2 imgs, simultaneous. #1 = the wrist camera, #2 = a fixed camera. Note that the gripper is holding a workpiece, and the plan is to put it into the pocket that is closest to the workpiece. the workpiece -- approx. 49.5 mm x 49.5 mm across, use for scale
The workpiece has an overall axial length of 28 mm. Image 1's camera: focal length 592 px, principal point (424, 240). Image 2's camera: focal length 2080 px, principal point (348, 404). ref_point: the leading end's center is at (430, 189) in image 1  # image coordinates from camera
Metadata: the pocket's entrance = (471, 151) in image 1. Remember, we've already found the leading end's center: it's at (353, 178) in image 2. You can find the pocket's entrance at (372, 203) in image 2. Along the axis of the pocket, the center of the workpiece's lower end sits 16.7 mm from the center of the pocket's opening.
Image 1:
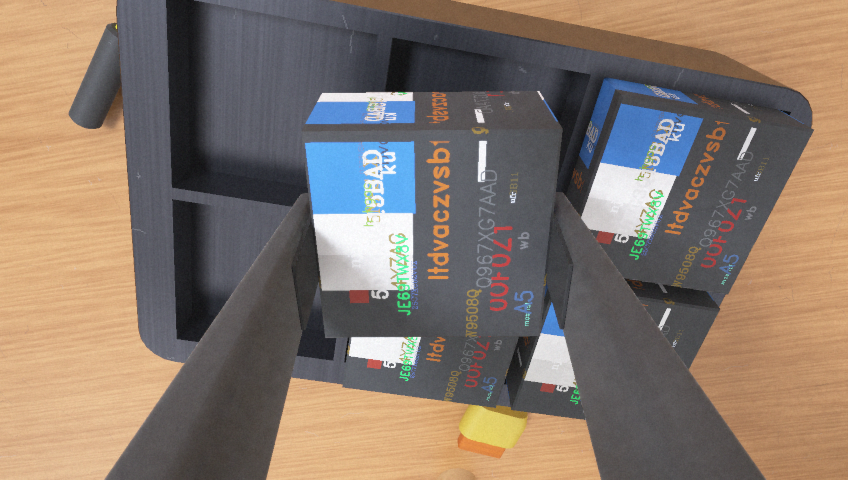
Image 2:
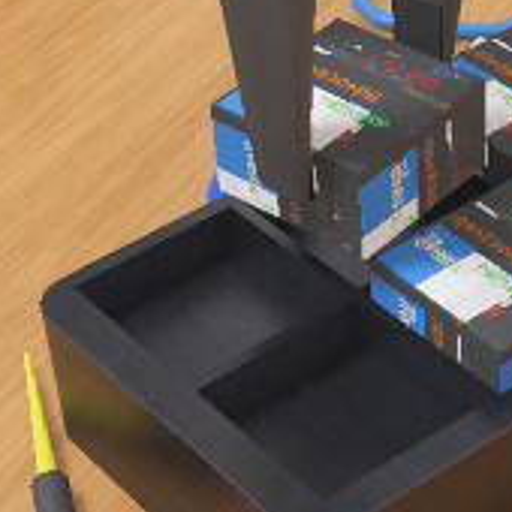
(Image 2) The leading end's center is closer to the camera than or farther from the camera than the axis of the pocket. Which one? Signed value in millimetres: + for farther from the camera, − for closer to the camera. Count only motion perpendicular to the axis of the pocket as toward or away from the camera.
-10.8
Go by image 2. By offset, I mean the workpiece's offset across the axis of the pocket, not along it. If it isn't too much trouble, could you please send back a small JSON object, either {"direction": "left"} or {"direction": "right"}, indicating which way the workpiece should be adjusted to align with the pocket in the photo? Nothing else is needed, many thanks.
{"direction": "right"}
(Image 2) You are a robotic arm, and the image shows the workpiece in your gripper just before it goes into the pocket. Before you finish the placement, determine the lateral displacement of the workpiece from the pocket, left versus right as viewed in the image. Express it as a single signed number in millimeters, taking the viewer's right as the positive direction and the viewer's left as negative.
-4.6 mm
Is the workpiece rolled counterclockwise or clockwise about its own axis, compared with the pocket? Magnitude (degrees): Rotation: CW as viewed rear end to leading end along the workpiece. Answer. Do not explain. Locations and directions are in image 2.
11° counterclockwise
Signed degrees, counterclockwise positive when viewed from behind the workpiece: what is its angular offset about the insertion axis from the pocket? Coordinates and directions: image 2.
+11
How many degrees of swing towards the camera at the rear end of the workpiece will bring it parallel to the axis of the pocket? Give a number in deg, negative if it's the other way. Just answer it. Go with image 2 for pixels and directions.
0
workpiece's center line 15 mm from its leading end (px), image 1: (431, 217)
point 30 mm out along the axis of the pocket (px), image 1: (480, 198)
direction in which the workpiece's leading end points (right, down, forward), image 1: [0.00, -0.49, 0.87]
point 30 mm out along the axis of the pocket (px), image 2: (367, 111)
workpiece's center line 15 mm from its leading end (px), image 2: (350, 131)
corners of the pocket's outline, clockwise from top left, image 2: (240, 200), (385, 126), (505, 206), (358, 288)
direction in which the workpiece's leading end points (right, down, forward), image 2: [0.05, 0.74, 0.67]
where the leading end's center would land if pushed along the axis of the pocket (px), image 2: (356, 229)
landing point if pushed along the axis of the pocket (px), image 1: (430, 164)
